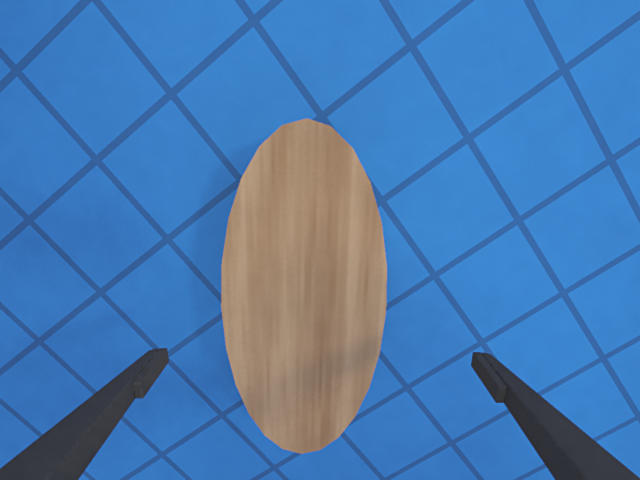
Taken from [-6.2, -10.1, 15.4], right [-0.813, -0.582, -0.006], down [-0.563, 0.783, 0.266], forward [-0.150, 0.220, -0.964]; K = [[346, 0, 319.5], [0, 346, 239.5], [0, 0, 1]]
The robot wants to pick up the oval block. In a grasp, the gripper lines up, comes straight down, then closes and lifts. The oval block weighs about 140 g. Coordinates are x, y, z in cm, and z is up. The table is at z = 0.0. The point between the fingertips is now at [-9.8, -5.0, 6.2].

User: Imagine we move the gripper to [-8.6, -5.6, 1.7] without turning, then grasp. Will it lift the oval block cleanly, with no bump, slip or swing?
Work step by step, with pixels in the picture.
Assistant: Open fingertips: [196, 267] and [415, 269]
Their height above the table: 1.7 cm
Way in: clear.
The fingers overlap it by 1.8 cm from their tips.
Width at the pads: 6.0 cm
Once gripped, the pads press on it head-on.
Weight: about 140 g
Center of mass: [305, 290], 1.0 cm horizontally from the middle of where it's gripped
The pads can hold that.
Answer: Yes.
